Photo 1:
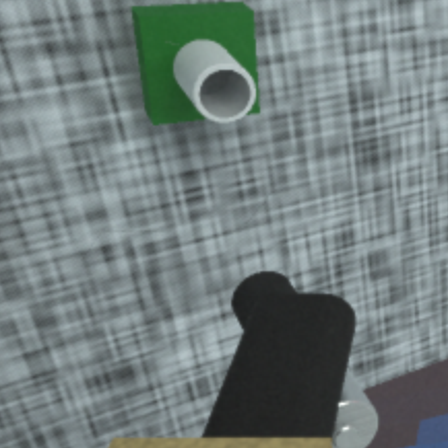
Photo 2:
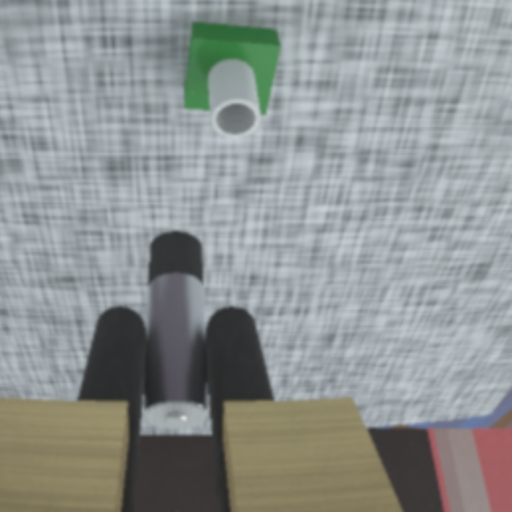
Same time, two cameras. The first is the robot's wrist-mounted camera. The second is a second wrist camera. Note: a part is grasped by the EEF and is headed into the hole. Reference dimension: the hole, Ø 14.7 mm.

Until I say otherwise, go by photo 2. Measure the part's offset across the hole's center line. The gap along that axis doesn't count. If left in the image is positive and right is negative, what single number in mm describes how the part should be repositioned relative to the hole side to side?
-20.6 mm
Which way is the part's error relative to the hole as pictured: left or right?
Left
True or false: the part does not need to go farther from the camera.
False
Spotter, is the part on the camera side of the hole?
Yes
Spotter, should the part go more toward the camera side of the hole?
No
